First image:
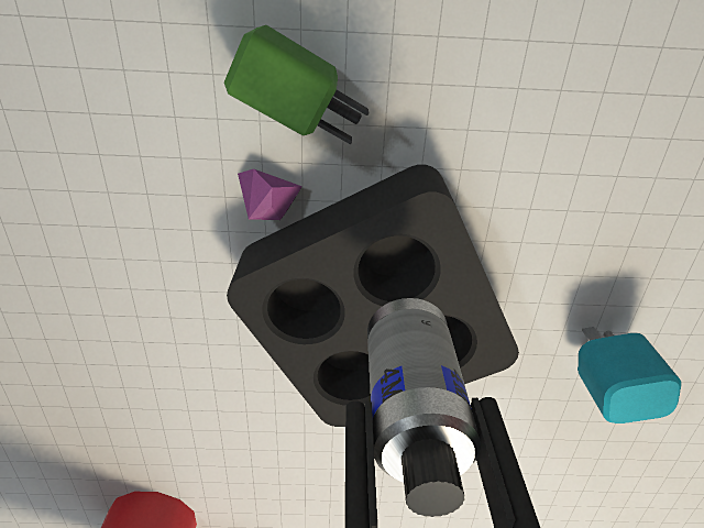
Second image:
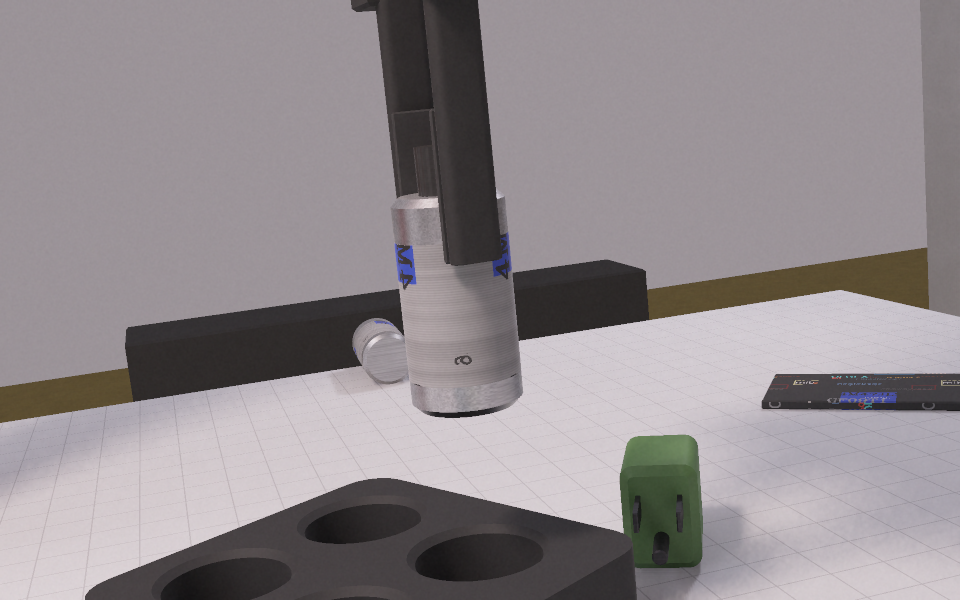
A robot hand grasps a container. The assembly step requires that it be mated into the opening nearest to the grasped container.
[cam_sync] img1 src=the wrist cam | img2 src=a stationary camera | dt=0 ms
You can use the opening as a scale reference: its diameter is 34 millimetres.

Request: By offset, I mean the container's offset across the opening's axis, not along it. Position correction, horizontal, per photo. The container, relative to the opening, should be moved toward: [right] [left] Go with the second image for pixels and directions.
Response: Left
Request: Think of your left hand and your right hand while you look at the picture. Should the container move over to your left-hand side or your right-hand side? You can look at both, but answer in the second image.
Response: It should move over to the left-hand side.
